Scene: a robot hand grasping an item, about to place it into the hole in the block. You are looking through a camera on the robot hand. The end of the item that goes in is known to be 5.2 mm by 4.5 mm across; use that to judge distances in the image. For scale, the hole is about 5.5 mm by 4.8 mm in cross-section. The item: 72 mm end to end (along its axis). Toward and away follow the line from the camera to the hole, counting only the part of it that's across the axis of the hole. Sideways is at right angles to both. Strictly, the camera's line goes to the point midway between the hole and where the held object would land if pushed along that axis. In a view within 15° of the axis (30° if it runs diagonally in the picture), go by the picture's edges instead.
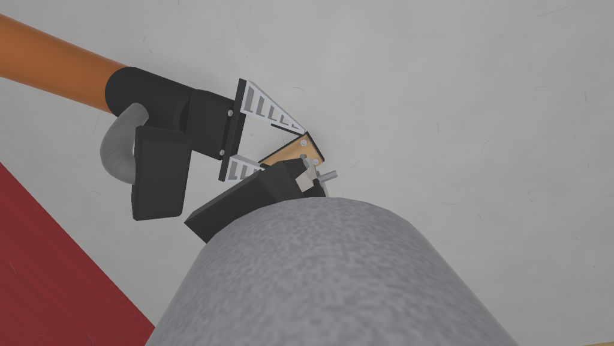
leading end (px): (302, 155)
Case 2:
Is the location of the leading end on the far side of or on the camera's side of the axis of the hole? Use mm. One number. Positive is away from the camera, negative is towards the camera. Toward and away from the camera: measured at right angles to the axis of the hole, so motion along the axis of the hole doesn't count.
-1.5
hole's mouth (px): (304, 156)
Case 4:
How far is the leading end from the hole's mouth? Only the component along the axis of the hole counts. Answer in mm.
Unclear from this far: about 0 to 21 mm. A closer look would settle it.
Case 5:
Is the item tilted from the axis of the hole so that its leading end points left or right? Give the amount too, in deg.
Hard to tell from this view: somewhere between 26° left and 2° right. A closer look or another angle would help.
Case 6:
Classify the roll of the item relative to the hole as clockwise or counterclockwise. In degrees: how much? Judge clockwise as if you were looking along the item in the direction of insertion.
Can't tell exactly from this view: somewhere between 41° clockwise and 9° counterclockwise. A closer look or another angle would help.
